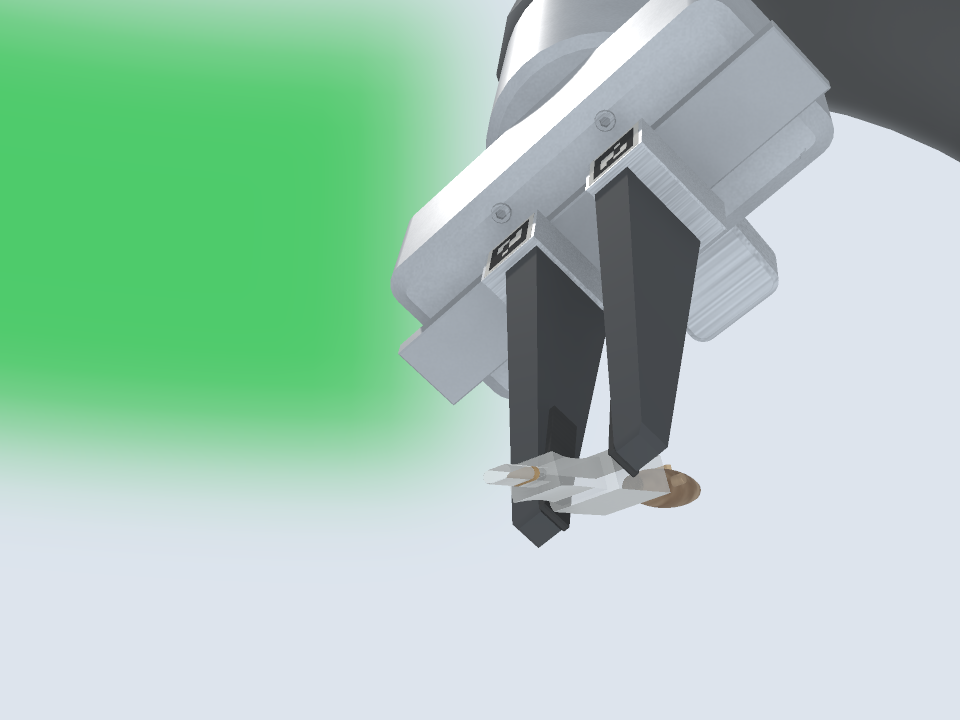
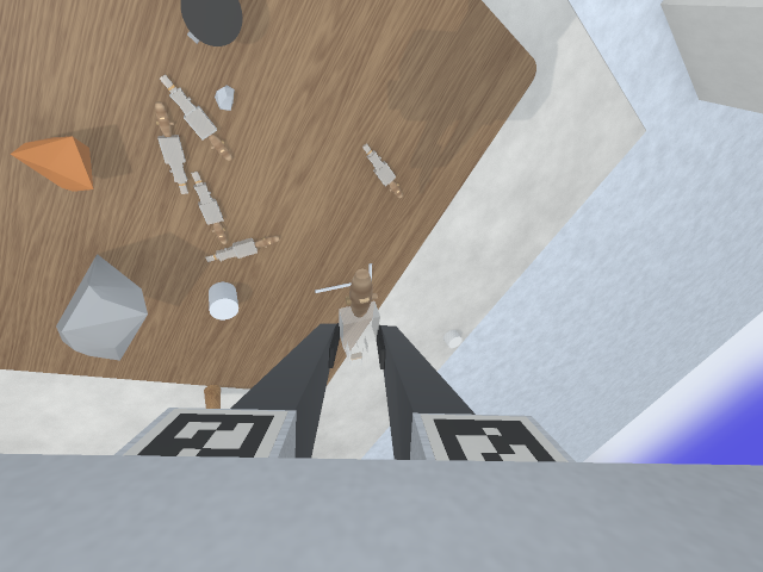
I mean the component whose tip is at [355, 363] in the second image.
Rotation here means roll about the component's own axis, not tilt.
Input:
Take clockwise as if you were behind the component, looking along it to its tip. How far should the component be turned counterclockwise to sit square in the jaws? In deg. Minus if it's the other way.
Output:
-17
